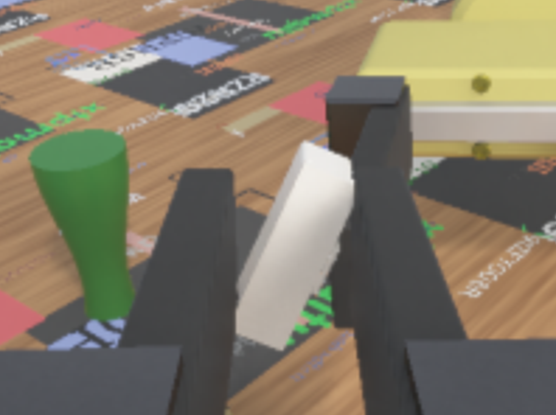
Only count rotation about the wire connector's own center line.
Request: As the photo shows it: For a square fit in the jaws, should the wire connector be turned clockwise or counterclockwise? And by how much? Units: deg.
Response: 24° counterclockwise
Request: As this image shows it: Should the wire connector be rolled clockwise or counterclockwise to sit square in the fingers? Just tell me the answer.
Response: counterclockwise
